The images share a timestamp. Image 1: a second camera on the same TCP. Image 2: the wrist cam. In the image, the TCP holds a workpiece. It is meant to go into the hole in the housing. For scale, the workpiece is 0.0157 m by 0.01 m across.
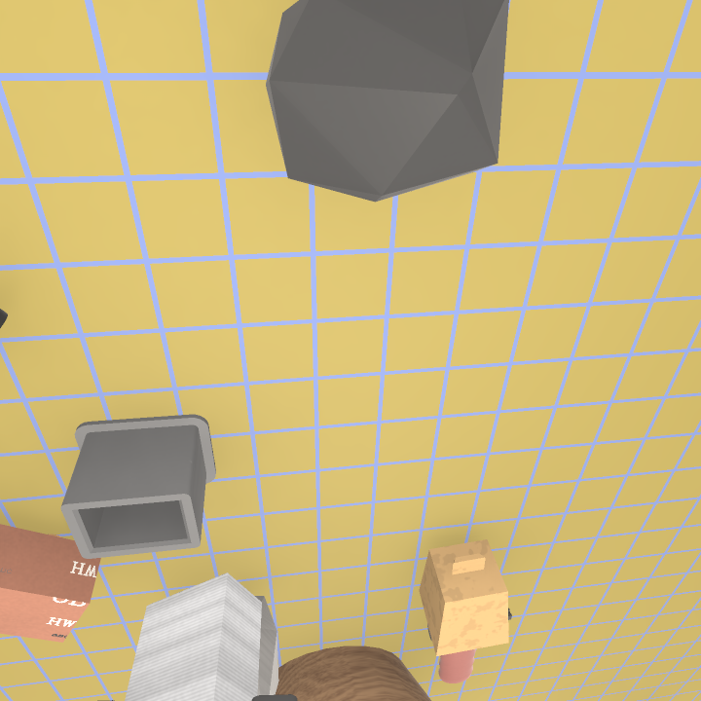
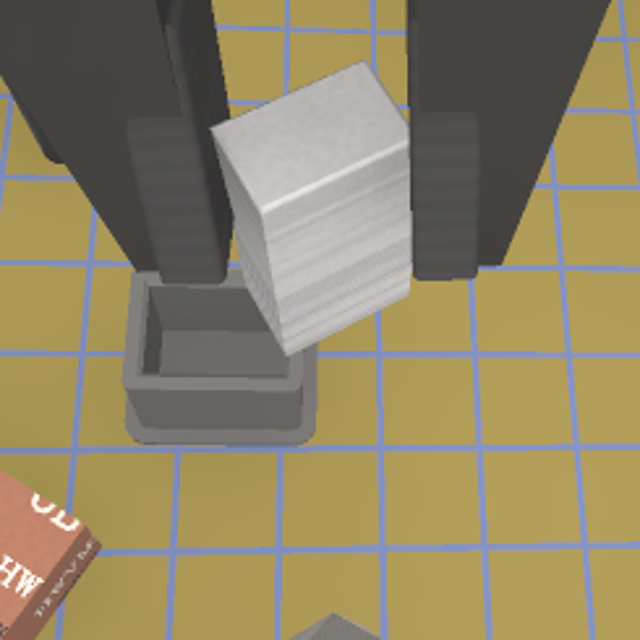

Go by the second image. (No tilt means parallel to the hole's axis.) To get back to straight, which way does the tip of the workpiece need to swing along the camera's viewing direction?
Away from the camera

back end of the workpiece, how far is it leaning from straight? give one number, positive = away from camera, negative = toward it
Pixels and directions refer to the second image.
+2°

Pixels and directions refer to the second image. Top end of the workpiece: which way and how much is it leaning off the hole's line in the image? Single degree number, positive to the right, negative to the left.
-3°

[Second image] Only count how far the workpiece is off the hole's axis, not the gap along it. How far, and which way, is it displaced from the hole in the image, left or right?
13.5 mm right

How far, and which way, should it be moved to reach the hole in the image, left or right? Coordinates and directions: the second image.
13.5 mm left

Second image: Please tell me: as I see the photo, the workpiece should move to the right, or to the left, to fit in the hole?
To the left

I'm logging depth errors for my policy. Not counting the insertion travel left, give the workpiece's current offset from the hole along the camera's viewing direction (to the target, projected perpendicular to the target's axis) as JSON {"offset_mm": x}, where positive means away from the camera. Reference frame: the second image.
{"offset_mm": -2.3}

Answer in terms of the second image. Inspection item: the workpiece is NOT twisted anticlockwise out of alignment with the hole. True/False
False

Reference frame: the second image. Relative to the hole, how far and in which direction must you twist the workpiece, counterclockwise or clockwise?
Twist it 29° clockwise.

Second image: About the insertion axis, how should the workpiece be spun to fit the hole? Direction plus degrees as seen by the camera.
CW 29°

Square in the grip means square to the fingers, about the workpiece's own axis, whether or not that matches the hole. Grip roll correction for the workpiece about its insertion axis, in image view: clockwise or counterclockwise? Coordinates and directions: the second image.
clockwise

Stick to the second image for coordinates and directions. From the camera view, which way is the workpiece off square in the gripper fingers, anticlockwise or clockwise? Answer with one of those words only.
anticlockwise
